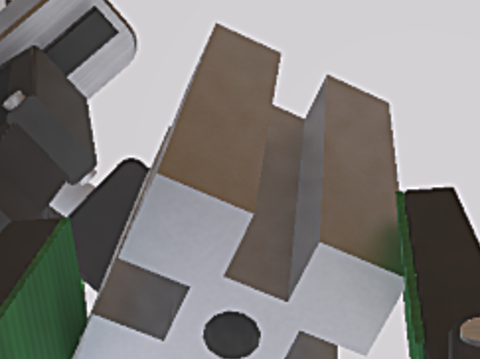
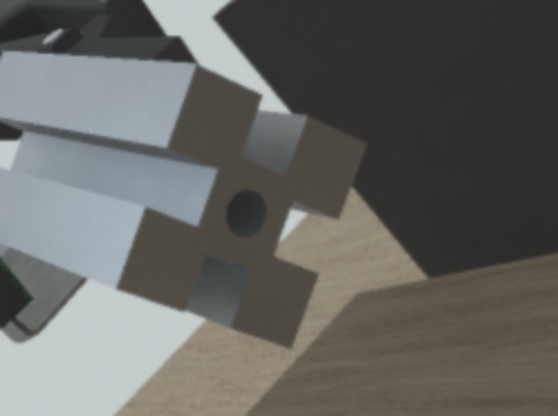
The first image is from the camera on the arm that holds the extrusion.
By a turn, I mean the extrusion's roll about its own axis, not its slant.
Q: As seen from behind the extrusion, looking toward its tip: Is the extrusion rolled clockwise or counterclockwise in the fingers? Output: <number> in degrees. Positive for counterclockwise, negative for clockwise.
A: -30
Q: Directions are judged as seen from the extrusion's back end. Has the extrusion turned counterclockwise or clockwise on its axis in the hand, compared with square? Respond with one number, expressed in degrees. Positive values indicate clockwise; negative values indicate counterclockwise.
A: 30
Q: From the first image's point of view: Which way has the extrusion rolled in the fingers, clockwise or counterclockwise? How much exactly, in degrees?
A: clockwise, 30°
